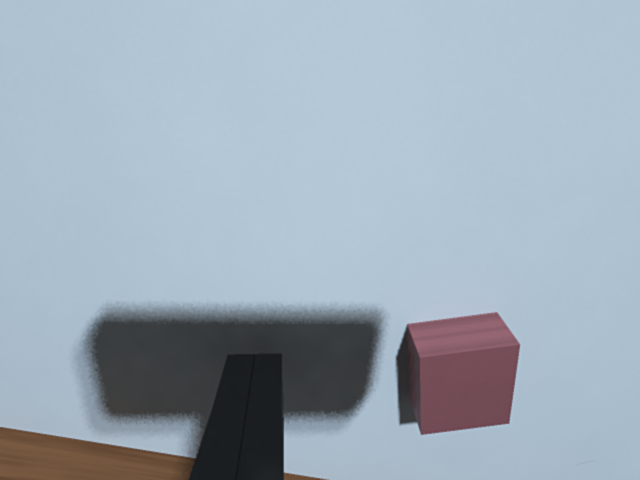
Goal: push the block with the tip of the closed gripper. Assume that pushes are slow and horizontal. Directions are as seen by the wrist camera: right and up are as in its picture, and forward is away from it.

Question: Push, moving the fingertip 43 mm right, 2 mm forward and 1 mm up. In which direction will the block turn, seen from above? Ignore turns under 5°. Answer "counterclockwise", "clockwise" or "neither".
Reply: clockwise

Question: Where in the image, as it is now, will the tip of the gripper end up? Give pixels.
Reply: (435, 370)

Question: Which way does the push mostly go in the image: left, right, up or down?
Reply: right
